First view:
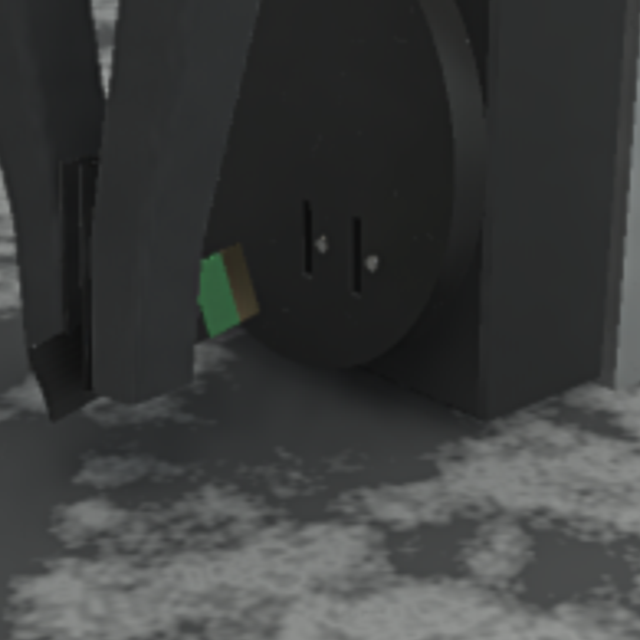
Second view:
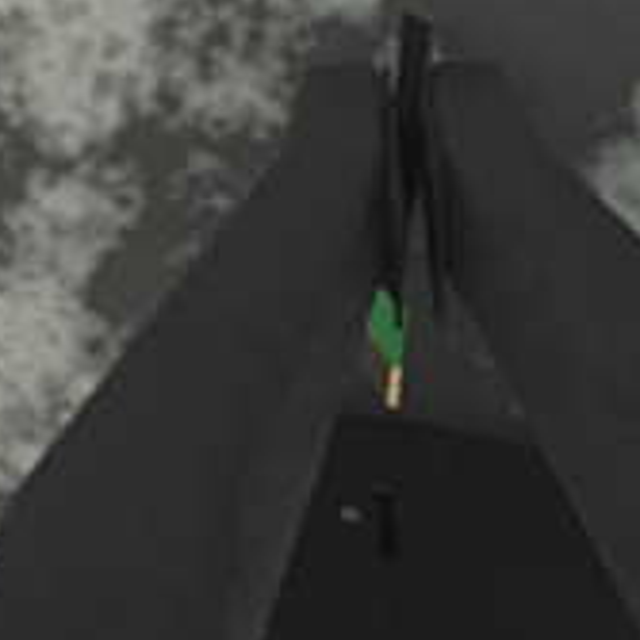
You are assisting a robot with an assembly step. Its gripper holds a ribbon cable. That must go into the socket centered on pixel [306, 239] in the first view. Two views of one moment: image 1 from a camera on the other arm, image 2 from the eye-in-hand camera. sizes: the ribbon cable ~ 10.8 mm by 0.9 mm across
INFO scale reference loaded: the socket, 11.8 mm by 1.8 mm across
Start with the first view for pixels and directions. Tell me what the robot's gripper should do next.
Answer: Tilt the ribbon cable's rear end 9.0° up in the image, pivoting on its tip. Turn it 10.8° clockwise, as seen from its rear end. Shift the ribbon cable 3 mm up in the image and 3 mm away from the camera. Then slide it straight in.
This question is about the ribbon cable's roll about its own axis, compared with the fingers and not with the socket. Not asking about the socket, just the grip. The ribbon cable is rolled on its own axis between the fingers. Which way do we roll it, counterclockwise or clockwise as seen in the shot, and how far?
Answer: Clockwise, 12.7°
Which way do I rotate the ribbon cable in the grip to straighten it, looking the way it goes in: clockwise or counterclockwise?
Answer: clockwise
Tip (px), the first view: (247, 277)
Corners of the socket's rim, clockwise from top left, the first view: (302, 200), (309, 203), (311, 276), (303, 273)
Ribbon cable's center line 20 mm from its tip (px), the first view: (146, 330)
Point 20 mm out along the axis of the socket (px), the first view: (202, 268)
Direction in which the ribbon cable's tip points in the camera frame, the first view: [0.70, -0.45, 0.55]
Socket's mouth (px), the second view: (386, 521)
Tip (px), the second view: (379, 385)
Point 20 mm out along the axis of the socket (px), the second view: (425, 351)
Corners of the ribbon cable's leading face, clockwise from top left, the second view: (363, 366), (371, 366), (396, 406), (388, 406)
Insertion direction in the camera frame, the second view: [-0.20, 0.96, 0.21]
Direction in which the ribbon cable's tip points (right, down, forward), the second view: [-0.10, 0.99, 0.08]
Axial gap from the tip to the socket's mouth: 14 mm
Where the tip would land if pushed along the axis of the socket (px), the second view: (352, 506)
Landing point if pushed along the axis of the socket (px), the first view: (321, 255)
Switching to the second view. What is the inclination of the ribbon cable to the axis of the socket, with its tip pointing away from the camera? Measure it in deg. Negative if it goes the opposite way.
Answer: -6.7
